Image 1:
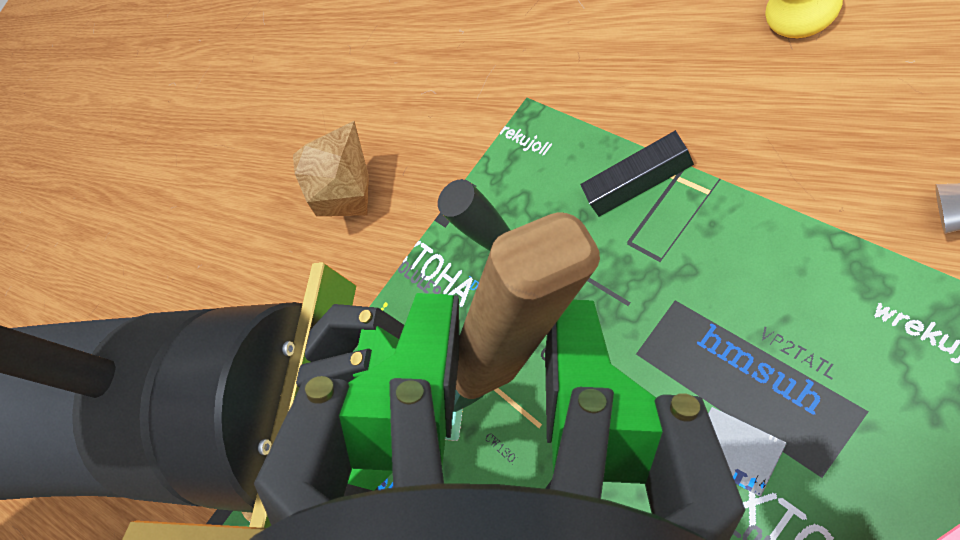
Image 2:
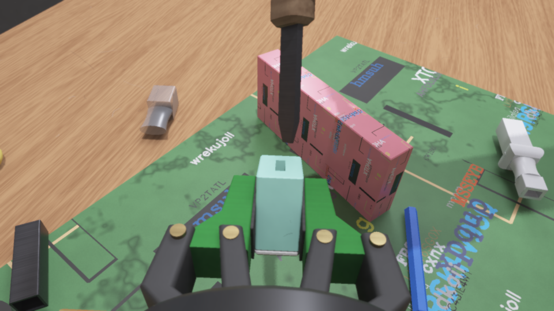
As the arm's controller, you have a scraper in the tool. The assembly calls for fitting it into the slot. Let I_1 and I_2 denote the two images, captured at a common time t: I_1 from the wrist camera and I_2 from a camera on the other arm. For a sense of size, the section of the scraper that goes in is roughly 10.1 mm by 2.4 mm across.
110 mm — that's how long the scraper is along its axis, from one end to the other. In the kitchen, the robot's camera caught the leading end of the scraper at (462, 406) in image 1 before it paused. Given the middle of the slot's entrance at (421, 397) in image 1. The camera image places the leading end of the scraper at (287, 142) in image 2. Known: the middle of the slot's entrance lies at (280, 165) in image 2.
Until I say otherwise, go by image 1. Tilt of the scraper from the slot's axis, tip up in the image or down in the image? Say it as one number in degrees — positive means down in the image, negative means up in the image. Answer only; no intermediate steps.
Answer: -0.6
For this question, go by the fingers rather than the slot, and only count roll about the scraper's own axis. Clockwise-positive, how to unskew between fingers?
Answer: +30.5°
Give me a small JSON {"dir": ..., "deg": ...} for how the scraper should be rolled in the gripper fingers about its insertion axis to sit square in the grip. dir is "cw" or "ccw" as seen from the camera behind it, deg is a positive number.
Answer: {"dir": "cw", "deg": 30.5}
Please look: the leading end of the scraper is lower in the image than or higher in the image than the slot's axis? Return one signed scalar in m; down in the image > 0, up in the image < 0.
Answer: 0.0038
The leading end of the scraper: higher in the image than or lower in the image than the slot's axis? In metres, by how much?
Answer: 0.0038 m lower
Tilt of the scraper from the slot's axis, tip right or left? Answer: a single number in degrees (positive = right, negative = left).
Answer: -9.1
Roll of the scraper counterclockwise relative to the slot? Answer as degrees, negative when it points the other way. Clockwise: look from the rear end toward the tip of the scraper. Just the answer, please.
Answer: 34.1
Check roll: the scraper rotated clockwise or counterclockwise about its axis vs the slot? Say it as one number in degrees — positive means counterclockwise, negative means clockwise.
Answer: 34.1
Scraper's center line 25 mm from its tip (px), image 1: (473, 386)
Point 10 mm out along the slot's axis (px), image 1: (417, 389)
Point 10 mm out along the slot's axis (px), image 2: (281, 136)
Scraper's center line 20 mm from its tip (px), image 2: (289, 86)
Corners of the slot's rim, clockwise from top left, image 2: (275, 160), (285, 160), (285, 171), (275, 170)
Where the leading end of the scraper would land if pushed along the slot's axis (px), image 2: (287, 154)
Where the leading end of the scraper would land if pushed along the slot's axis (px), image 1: (462, 409)
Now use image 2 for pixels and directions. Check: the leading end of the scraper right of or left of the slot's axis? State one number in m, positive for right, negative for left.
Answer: 0.0022
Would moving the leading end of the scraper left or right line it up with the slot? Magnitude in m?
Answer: 0.0022 m left
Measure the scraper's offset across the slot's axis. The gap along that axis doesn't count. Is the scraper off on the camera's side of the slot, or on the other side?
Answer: the other side
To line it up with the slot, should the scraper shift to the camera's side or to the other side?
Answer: the camera's side
